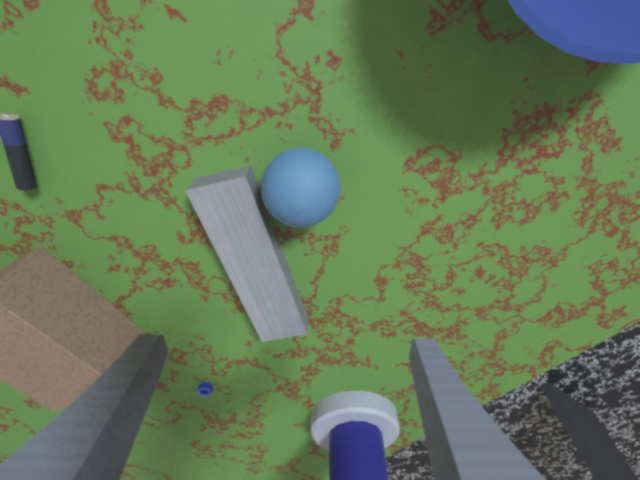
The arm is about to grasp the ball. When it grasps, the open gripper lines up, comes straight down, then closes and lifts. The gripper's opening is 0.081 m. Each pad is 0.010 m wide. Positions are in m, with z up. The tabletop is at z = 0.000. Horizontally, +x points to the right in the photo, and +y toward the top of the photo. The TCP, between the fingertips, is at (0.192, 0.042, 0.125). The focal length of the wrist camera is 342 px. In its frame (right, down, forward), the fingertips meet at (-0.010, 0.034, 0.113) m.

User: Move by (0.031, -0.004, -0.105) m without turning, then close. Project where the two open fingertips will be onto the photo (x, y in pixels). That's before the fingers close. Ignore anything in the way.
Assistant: (287, 204) and (424, 206)

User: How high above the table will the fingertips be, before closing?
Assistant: 0.020 m

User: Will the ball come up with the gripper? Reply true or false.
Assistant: false
